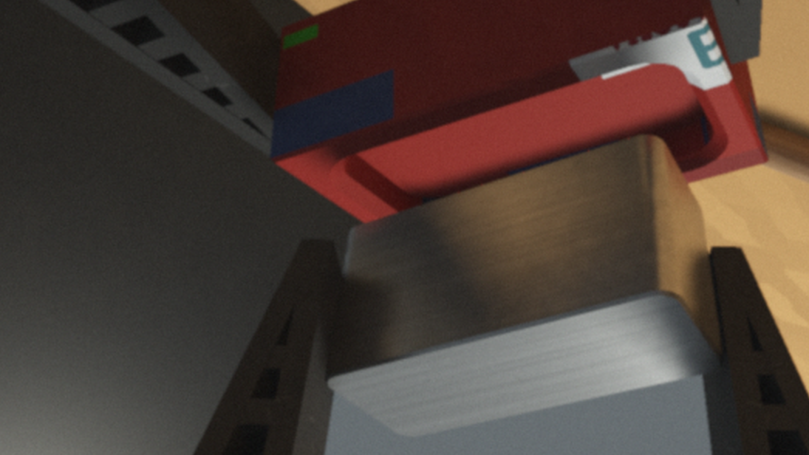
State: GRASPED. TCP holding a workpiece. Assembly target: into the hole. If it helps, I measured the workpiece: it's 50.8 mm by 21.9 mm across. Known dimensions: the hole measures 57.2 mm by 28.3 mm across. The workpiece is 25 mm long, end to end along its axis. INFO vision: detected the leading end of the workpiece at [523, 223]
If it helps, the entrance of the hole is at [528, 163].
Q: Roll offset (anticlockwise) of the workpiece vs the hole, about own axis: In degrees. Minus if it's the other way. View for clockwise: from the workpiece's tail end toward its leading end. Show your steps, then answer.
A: Across its leading end, its midline runs from [384, 264] to [680, 175]
Matched to the hole, that would run from [382, 262] to [682, 178]
So it's rolled about 1° anticlockwise
Answer: +1
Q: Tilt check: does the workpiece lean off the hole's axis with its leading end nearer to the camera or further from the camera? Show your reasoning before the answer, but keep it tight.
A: If it were straight, the workpiece would be seen about 63° from end-on
It's seen about 53° from end-on
Its tail end leans 63 - 53 = 10° nearer to the camera, so its leading end points further from the camera
Answer: Further
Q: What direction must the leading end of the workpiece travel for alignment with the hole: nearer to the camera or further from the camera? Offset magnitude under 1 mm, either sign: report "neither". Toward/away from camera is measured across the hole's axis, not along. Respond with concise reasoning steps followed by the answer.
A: Leading end at [523, 223], hole at [528, 163]
Gap along the axis ≈ 12.2 mm
Pushed straight in, it lands at [518, 153]
Its miss has a component of 10.2 px nearer to the camera
Scale that way ≈ 3.27 px/mm
Offset = 10.2 / 3.27 = 3.1 mm
Answer: Further
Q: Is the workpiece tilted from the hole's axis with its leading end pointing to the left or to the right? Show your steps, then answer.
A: Leading end at [523, 223]
20 mm back along its center line: [521, 339]
If it were straight, that would be at [531, 350]
The difference has a component of 9.1 px to the left
At about 7.24 px/mm, that's 9.1 / 7.24 = 1.3 mm
Its tail end leans asin(1.3 / 20) = 4° that way, so its leading end points to the right
Answer: Right
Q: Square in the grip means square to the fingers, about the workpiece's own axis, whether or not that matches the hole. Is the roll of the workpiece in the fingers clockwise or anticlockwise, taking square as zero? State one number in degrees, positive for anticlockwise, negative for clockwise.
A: +28
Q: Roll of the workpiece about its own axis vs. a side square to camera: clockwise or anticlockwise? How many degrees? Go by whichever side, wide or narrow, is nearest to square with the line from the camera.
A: 28° anticlockwise
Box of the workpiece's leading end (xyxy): [345, 129, 703, 296]
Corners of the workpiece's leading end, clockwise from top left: [345, 229], [654, 129], [703, 216], [419, 296]
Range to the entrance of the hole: 14.1 cm
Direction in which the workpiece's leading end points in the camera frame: [0.00, -0.79, 0.62]
